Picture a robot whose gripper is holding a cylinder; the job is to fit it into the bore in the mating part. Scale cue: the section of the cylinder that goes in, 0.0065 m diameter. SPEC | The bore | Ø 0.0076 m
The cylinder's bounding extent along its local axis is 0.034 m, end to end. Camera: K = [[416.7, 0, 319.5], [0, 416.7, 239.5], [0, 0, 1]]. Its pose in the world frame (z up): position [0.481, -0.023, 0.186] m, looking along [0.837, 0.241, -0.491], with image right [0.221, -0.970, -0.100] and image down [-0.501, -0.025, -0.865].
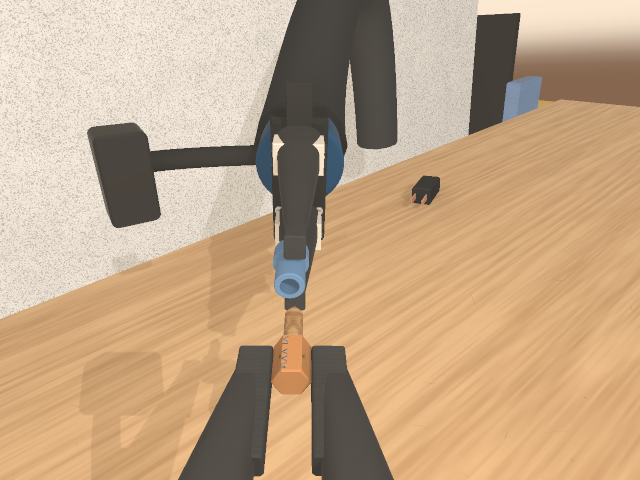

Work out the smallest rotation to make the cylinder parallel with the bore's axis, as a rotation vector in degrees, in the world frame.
[0, 0, 0]

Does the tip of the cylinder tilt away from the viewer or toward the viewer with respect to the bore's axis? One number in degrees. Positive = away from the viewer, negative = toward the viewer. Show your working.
Tip at [294, 307]
30 mm back along its center line: [291, 372]
If it were straight, that would be at [291, 372]
The difference has a component of 0.1 px away from the viewer
At about 2.32 px/mm, that's 0.1 / 2.32 = 0.0 mm
Its tail end leans asin(0.0 / 30) = 0° that way
So: 0

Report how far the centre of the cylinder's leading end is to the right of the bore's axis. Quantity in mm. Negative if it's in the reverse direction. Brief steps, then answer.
Tip at [294, 307], bore at [289, 286]
Gap along the axis ≈ 10.7 mm
Pushed straight in, it lands at [295, 289]
Its miss has a component of 5.8 px to the right
Scale that way ≈ 2.61 px/mm
Offset = 5.8 / 2.61 = 2.2 mm
So: +2.2

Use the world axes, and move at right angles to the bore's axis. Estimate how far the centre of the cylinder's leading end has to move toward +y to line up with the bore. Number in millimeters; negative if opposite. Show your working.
Move to the right ≈ -2.2 mm, along [0.24, -0.95, -0.17]
Move away from the viewer ≈ -1.4 mm, along [-0.02, 0.17, -0.98]
y: -2.2 × -0.95 + -1.4 × 0.17 = 1.9 mm
So: +1.9

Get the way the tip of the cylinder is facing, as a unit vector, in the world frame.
[0.97, 0.24, 0.02]

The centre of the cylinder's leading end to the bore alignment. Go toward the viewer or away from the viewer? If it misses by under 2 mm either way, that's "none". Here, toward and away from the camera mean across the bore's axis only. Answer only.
none

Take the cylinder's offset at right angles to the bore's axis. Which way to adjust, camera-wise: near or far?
Near.

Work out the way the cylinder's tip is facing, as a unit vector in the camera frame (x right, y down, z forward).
[-0.03, -0.51, 0.86]
